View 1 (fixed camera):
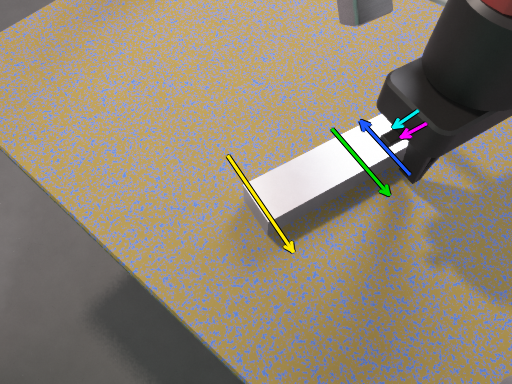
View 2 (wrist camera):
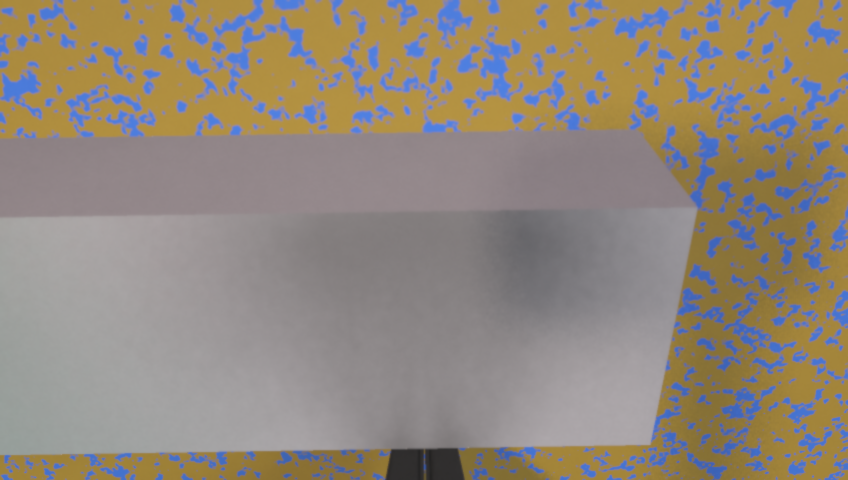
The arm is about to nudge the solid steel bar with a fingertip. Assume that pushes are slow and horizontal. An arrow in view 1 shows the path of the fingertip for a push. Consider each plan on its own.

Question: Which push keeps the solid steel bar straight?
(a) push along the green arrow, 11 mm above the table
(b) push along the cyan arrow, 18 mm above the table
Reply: (b)
